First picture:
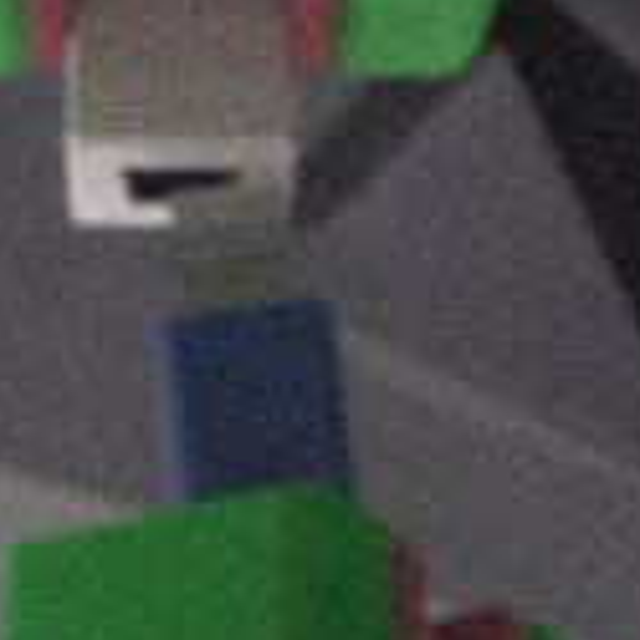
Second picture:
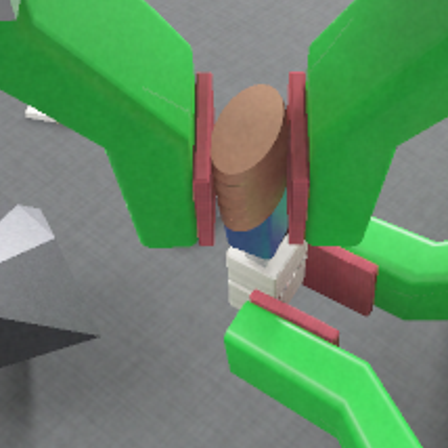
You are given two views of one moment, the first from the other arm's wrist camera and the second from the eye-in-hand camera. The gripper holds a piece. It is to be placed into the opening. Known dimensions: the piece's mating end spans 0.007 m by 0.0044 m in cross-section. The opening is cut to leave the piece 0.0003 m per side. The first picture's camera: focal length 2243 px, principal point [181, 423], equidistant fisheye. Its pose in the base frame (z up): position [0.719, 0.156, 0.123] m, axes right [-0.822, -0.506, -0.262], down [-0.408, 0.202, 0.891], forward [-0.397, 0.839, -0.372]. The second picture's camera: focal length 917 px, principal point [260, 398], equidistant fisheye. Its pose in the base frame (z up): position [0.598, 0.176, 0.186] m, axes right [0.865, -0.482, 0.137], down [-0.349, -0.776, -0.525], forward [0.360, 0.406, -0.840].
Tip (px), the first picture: [228, 201]
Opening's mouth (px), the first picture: [181, 186]
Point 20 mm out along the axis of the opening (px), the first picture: [181, 489]
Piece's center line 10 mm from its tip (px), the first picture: [248, 349]
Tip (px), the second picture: [262, 248]
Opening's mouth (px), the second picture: [268, 239]
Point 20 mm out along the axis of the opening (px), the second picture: [270, 182]
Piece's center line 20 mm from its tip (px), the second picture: [256, 201]
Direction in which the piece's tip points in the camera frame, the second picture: [0.05, 0.24, 0.97]
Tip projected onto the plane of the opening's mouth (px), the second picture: [262, 251]
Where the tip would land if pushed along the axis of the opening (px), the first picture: [228, 184]

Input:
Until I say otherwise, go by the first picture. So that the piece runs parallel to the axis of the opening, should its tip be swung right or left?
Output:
Right

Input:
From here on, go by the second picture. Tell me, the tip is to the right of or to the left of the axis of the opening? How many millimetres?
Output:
1.1 mm left

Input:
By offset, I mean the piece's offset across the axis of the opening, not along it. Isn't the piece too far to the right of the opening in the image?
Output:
No
